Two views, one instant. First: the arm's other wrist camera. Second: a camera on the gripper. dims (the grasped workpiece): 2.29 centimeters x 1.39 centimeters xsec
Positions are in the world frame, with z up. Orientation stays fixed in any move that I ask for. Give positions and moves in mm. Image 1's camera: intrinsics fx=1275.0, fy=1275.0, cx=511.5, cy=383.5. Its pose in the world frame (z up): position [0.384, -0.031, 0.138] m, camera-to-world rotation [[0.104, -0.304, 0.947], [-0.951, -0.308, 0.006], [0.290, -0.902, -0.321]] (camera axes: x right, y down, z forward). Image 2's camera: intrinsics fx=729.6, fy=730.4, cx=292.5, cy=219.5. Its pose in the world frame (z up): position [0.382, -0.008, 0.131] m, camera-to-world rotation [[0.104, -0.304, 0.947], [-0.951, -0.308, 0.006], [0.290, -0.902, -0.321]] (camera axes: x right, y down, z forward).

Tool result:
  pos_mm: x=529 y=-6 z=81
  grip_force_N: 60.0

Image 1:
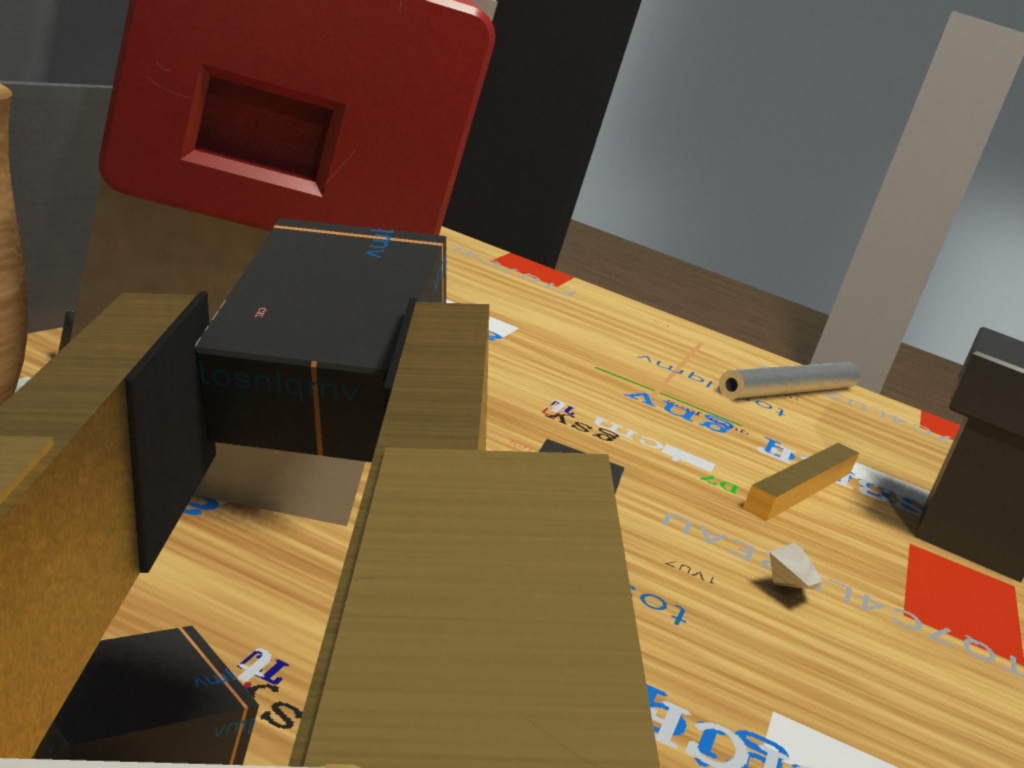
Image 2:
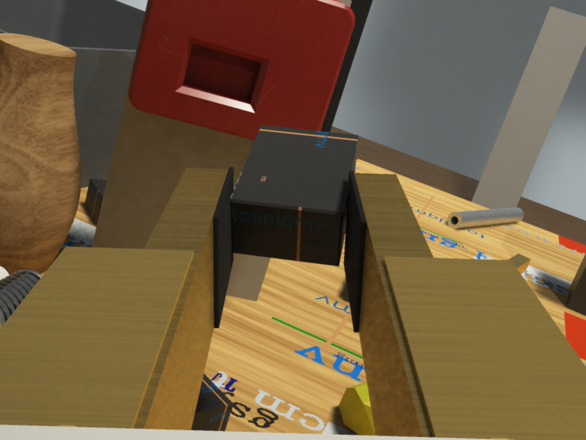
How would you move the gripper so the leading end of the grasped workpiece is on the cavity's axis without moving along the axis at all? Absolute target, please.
x=525 y=12 z=80

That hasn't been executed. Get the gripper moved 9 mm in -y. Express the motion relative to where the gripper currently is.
x=0 y=-9 z=0
